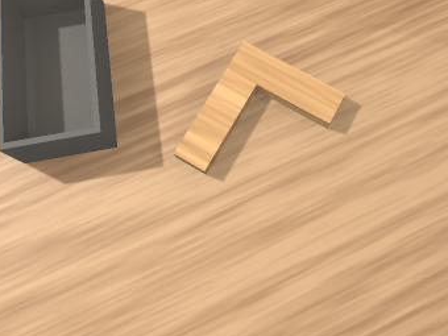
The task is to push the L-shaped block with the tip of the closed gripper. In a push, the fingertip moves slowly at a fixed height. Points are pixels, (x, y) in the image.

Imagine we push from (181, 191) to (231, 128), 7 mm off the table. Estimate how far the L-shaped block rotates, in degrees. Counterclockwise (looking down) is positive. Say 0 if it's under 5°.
0
